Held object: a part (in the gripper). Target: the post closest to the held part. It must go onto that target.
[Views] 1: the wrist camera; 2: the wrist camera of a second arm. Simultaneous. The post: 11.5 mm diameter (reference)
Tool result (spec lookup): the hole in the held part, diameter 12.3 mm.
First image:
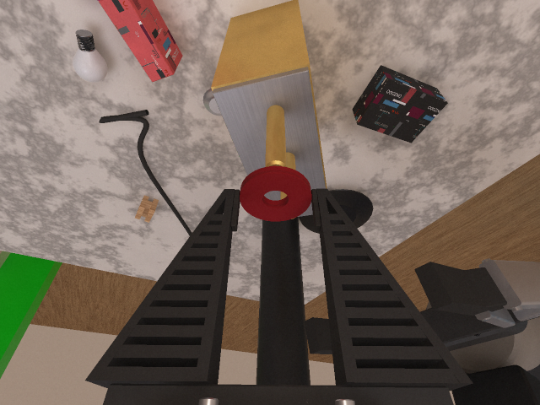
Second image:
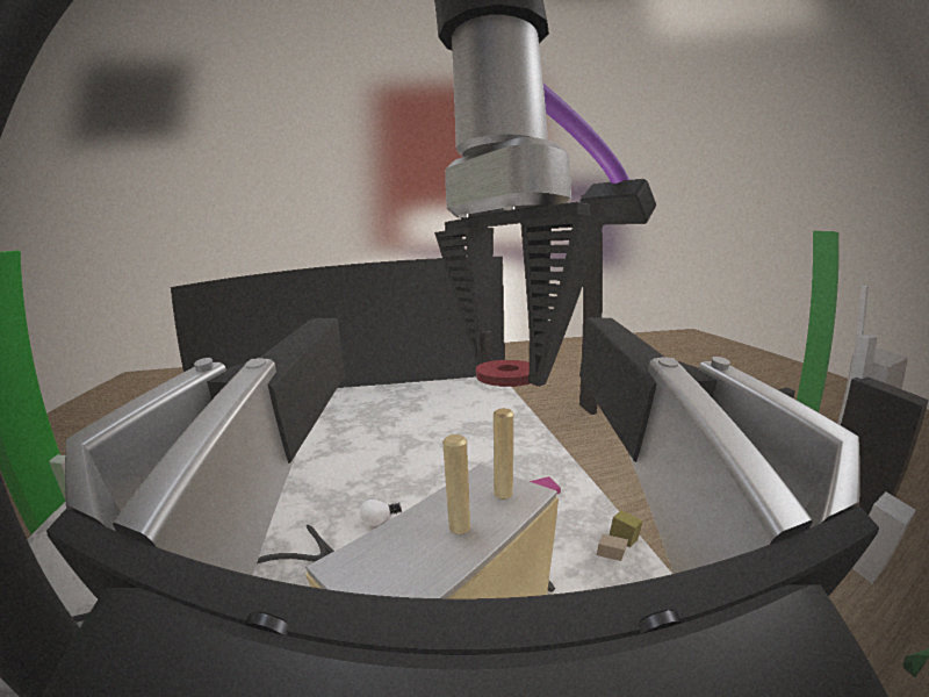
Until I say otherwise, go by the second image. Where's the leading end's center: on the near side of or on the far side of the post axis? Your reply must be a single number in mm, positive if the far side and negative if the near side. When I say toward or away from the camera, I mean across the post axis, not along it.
2.5

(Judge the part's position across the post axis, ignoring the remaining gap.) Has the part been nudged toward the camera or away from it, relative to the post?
Away from it

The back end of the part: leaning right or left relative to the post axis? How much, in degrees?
0°

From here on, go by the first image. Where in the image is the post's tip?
[275, 170]

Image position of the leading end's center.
[275, 192]

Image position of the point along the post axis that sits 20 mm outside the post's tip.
[276, 198]

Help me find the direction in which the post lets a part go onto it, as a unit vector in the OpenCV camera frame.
[0.01, -0.76, 0.65]

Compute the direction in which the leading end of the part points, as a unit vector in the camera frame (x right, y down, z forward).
[0.01, -0.75, 0.66]

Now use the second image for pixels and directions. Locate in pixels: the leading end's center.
[507, 376]

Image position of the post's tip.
[503, 411]

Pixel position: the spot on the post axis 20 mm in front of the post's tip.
[503, 376]

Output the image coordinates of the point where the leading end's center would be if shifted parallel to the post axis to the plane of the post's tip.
[507, 409]

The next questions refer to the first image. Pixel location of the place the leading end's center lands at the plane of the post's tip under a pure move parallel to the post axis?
[275, 165]

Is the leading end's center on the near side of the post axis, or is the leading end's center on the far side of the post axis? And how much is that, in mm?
Near side, 3.4 mm

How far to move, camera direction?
3.4 mm away from the camera.
